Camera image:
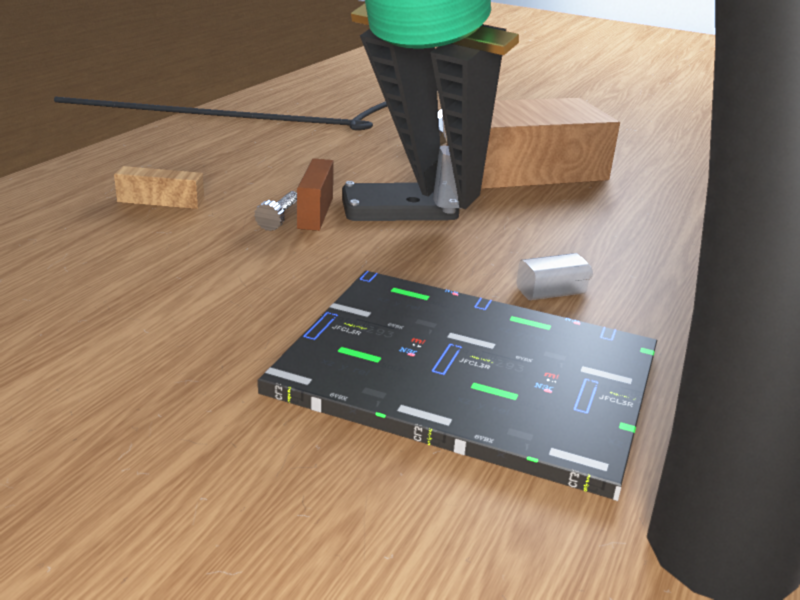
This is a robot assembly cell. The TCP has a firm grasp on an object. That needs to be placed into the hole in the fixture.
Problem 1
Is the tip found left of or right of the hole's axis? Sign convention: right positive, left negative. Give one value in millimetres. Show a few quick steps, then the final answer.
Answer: Tip at (448, 211), hole at (413, 199)
Gap along the axis ≈ 0.3 mm
Pushed straight in, it lands at (448, 211)
Its miss has a component of 36.4 px right
Scale that way ≈ 1.45 px/mm
Offset = 36.4 / 1.45 = 25.1 mm
Answer: +25.1
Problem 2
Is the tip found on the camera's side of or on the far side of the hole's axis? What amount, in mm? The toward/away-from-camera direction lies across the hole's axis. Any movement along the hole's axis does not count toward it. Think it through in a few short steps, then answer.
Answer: Tip at (448, 211), hole at (413, 199)
Gap along the axis ≈ 0.3 mm
Pushed straight in, it lands at (448, 211)
Its miss has a component of 9.2 px towards the camera
Scale that way ≈ 0.57 px/mm
Offset = 9.2 / 0.57 = 16.1 mm
Answer: 16.1 mm to the camera's side
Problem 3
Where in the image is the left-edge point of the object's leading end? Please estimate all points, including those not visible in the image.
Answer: (442, 210)
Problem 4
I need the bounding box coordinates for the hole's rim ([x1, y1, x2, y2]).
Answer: [406, 196, 420, 202]
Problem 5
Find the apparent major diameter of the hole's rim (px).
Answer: 14
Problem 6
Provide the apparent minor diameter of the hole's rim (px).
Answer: 5
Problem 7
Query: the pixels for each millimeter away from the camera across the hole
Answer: 0.6
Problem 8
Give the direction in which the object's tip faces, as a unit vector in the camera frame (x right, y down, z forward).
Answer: [-0.10, 0.87, 0.48]
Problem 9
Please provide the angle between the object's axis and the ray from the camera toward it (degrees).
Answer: 68
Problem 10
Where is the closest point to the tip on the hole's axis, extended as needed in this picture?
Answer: (413, 199)
